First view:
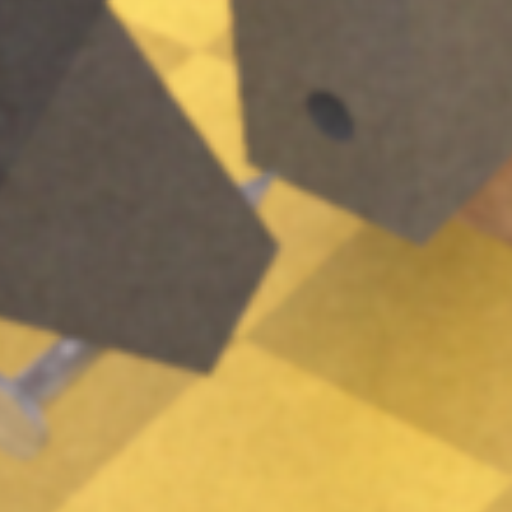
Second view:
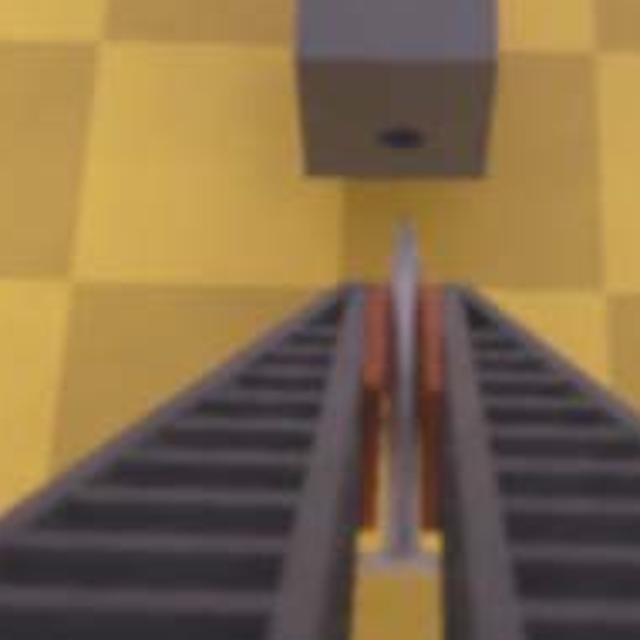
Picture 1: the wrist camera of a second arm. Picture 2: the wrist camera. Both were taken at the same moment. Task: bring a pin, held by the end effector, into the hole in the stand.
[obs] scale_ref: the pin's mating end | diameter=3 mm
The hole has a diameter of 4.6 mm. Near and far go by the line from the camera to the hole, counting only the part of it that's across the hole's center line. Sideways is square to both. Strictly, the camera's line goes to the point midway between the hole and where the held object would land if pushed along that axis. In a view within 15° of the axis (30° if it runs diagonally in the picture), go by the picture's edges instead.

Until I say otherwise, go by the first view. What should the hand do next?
It's lined up and straight, so push it straight in.
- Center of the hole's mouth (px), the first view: (330, 115)
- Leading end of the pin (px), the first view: (274, 172)
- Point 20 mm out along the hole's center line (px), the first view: (159, 269)
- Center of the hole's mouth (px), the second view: (401, 138)
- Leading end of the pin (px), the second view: (405, 216)
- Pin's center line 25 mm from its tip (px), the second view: (402, 510)
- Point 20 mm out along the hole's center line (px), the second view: (398, 358)
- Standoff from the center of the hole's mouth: 7.4 mm
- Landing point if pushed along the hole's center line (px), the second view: (406, 138)
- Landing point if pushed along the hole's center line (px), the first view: (334, 117)
